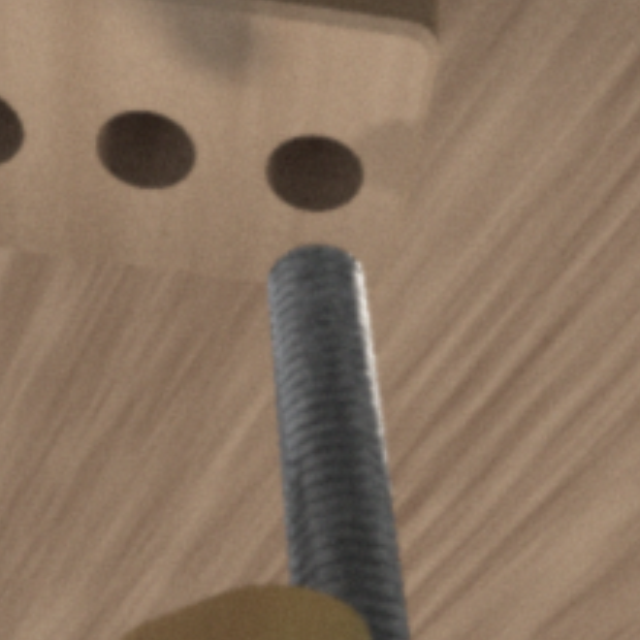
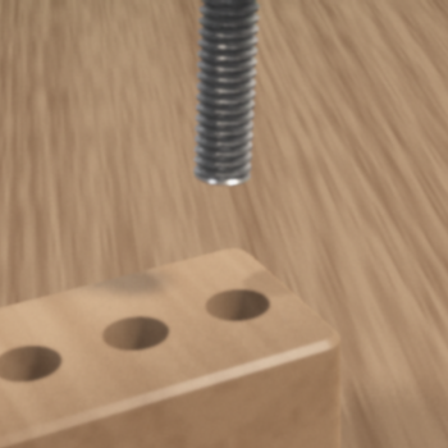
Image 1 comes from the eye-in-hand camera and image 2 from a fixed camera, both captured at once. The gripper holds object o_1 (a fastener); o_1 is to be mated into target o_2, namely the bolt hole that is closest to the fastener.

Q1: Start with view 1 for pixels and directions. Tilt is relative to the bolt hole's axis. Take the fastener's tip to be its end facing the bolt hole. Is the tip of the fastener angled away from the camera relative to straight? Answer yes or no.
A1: yes
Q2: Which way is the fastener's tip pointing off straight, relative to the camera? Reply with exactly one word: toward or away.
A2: away
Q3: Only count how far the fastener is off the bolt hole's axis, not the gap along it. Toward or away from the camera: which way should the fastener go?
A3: Away from the camera
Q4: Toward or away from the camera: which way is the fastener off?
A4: Toward the camera
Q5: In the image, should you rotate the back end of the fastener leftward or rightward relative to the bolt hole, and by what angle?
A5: Leftward, 7°
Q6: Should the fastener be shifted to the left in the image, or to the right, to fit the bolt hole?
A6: It should be shifted to the left.
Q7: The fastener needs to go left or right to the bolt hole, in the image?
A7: Left
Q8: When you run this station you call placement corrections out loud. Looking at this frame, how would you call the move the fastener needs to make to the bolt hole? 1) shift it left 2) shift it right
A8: 1
